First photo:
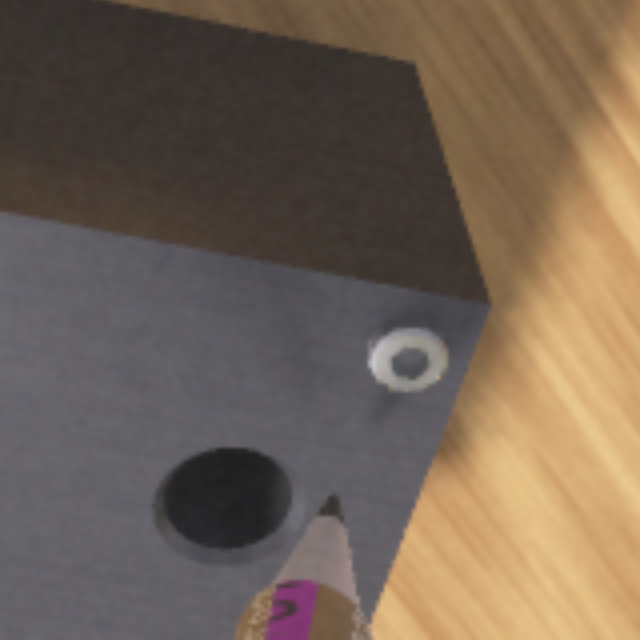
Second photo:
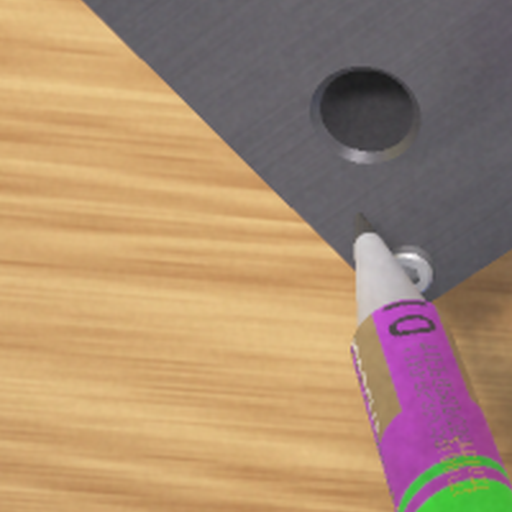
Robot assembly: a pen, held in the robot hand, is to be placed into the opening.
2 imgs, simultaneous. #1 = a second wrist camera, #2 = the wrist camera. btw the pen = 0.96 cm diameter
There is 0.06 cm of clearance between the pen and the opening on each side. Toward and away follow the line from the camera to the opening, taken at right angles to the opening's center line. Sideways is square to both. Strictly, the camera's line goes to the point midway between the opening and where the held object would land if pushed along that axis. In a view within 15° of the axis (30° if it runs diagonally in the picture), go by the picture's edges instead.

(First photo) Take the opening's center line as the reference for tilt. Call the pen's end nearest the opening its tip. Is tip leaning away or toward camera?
away

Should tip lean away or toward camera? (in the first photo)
toward

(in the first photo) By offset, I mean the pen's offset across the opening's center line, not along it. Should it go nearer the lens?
No

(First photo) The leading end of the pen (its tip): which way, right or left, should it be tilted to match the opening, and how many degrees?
Left, 10°

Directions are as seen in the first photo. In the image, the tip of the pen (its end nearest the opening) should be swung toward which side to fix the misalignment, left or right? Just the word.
left

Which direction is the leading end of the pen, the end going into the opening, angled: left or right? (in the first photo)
right

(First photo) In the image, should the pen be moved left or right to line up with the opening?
Left

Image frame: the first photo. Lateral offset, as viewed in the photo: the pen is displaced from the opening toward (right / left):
Right
